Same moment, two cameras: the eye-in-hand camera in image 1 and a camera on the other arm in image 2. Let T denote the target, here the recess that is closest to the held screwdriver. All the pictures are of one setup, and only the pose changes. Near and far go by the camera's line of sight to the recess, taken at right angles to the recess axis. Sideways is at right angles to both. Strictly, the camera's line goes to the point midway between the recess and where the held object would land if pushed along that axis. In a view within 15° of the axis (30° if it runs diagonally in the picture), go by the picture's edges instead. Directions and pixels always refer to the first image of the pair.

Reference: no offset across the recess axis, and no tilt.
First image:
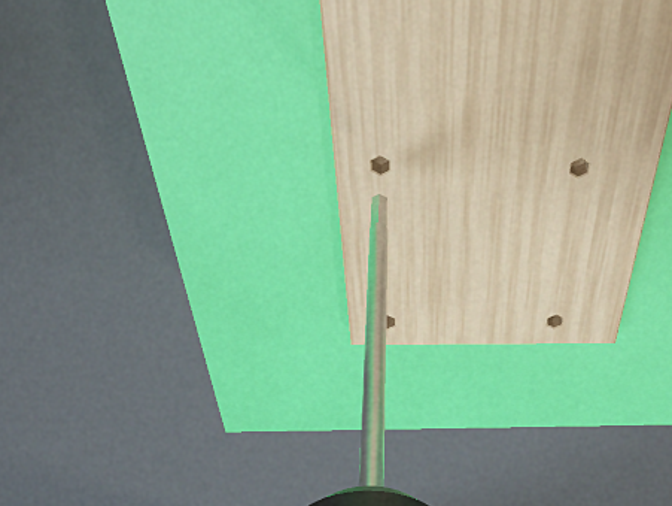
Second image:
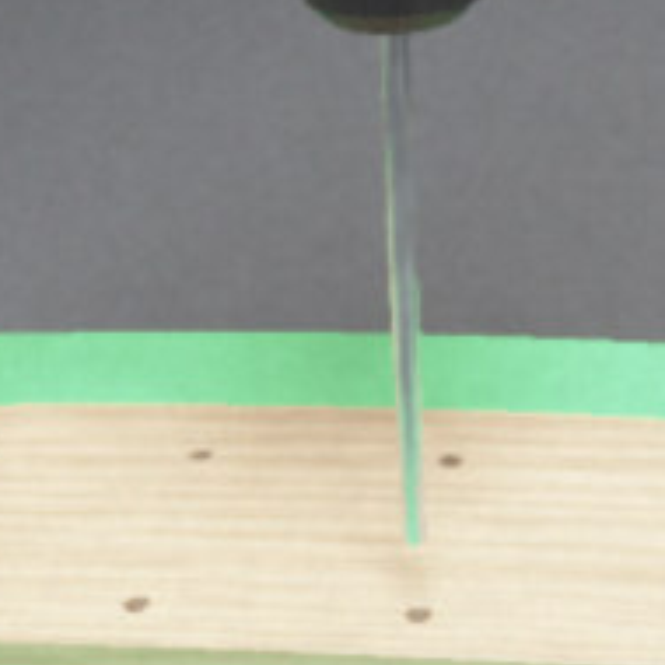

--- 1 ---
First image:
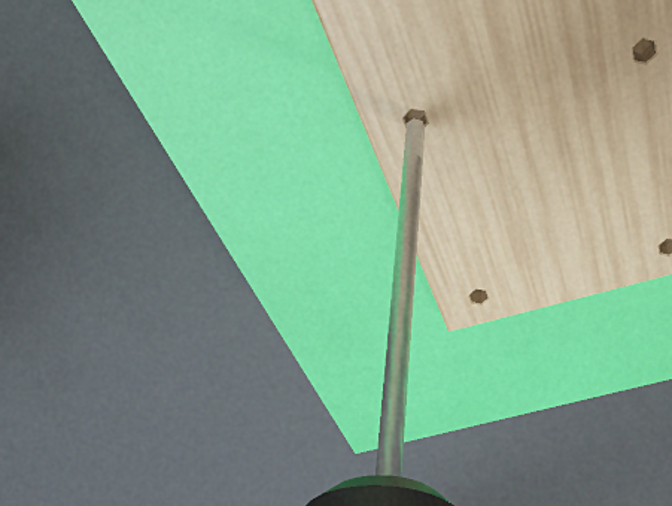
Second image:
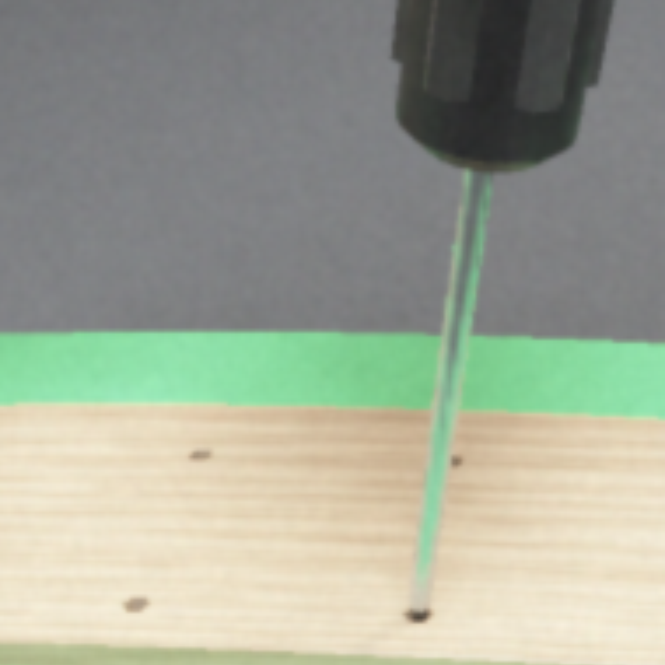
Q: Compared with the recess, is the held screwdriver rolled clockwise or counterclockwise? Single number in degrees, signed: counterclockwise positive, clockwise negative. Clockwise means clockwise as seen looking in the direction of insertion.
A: -4
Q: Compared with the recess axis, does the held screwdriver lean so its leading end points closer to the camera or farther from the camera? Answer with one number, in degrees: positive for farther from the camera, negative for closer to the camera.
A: -10
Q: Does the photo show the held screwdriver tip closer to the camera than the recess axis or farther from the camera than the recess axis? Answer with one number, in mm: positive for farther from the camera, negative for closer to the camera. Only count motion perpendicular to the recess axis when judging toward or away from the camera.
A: 0.2

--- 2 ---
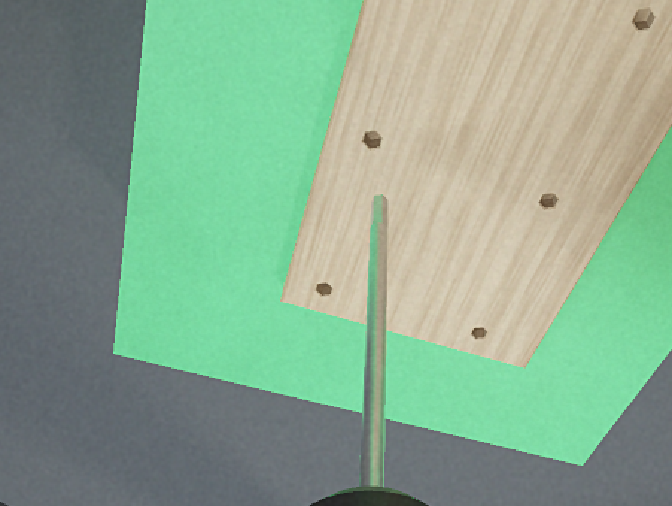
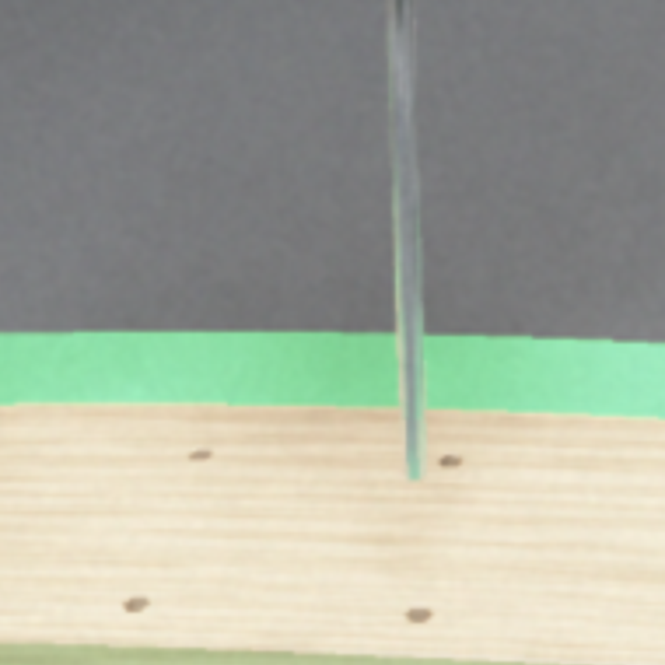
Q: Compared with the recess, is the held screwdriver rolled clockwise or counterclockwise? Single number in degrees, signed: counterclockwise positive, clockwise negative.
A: -2
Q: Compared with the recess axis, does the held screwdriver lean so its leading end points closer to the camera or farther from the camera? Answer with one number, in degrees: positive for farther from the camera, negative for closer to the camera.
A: 0
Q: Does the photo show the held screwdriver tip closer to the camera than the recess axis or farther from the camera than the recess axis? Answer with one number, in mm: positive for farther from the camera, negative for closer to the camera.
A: 0.6

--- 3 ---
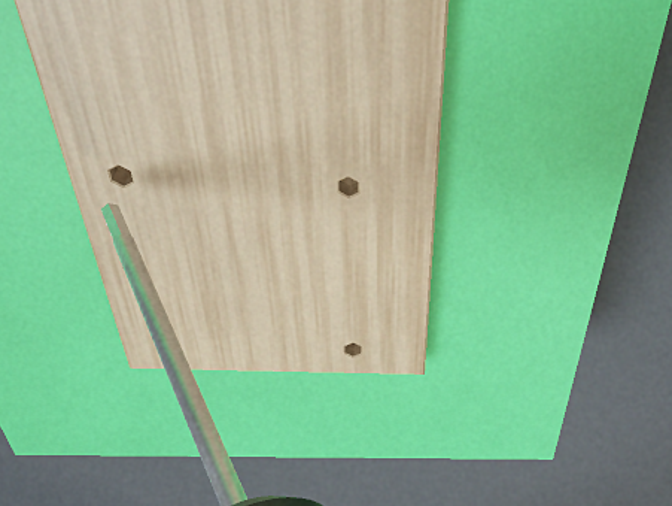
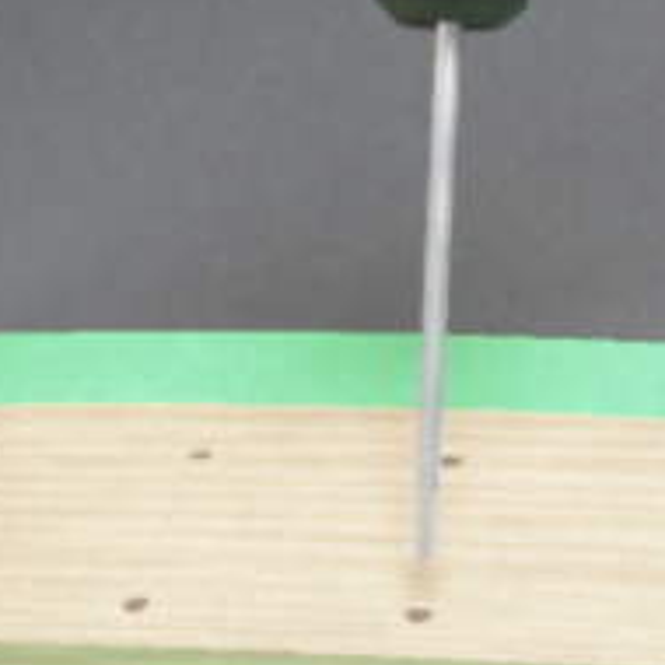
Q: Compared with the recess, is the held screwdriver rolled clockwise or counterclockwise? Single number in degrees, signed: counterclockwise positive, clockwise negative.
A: 3
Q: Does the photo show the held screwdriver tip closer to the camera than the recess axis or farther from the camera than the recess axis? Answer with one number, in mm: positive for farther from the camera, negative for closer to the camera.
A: 1.0

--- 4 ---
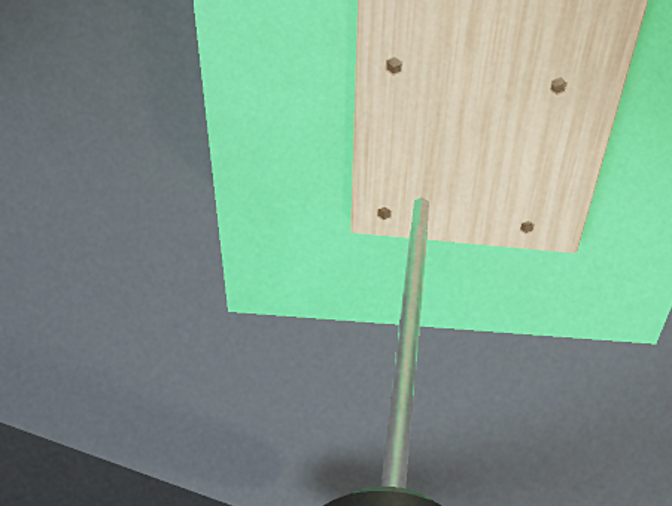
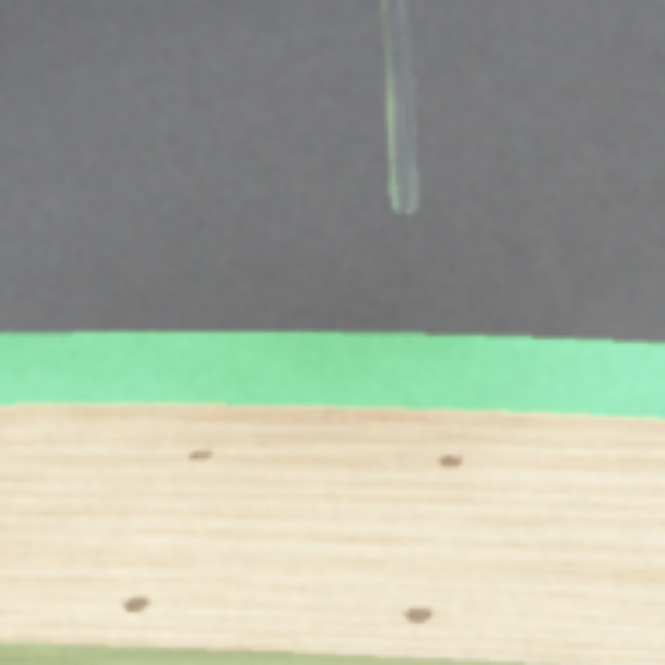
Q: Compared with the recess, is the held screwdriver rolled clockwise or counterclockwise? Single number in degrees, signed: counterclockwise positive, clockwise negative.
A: 4
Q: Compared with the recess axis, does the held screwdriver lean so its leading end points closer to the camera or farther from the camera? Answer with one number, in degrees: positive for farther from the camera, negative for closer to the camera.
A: 0

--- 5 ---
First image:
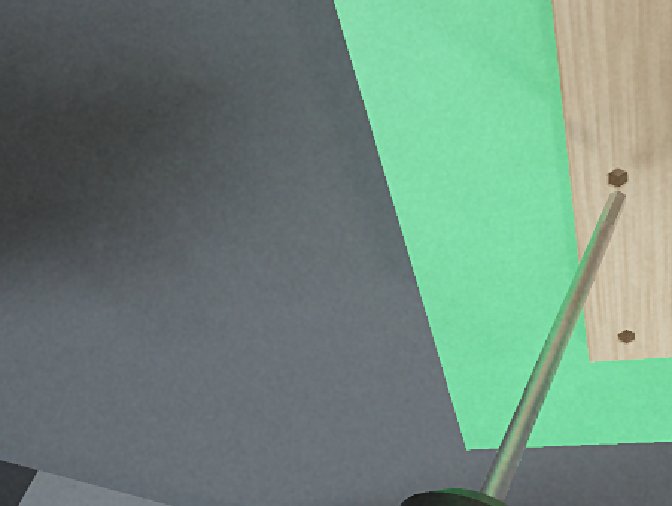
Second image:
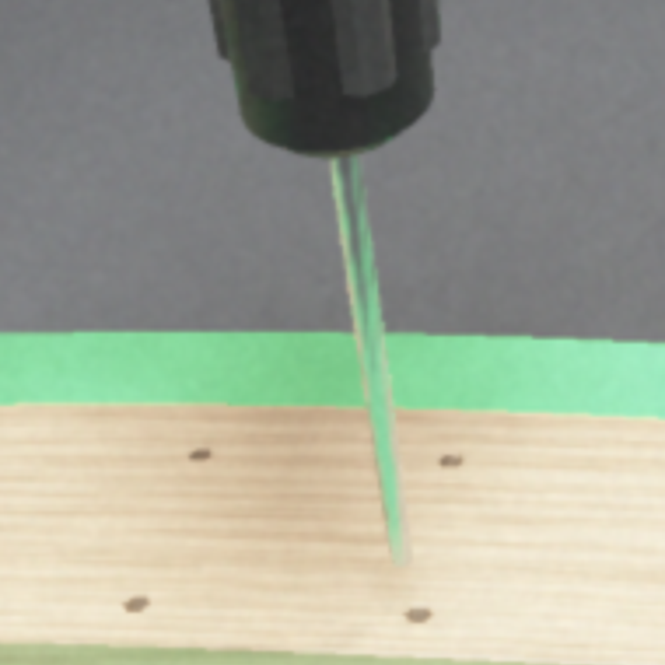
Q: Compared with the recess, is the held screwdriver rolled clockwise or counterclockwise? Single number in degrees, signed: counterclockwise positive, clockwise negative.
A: -4
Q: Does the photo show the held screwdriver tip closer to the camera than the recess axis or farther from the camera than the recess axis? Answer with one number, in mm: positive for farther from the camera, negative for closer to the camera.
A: -2.0
